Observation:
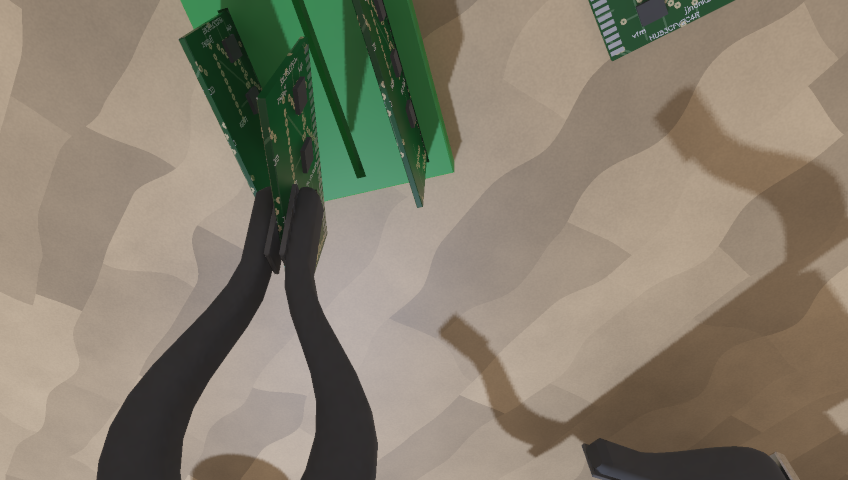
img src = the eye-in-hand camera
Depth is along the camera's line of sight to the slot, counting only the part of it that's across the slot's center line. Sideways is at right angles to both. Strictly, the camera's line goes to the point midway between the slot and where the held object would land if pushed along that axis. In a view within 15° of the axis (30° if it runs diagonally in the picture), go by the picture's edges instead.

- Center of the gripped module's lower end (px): (315, 145)
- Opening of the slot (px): (330, 91)
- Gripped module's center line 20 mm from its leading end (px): (296, 188)
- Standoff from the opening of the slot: 24.3 mm
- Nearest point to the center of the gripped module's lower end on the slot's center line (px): (312, 123)
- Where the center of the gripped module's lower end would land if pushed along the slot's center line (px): (332, 111)
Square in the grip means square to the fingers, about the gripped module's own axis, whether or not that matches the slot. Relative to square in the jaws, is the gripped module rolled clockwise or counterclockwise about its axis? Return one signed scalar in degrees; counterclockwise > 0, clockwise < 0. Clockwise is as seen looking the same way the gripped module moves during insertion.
-1
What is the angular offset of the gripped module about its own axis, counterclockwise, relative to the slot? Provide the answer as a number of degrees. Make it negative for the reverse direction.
-16
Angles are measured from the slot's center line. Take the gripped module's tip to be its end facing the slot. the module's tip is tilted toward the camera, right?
yes
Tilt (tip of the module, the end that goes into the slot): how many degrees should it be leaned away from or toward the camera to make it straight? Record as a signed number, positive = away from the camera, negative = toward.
4°
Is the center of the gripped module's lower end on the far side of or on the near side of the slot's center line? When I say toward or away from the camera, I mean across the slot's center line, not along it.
Far side
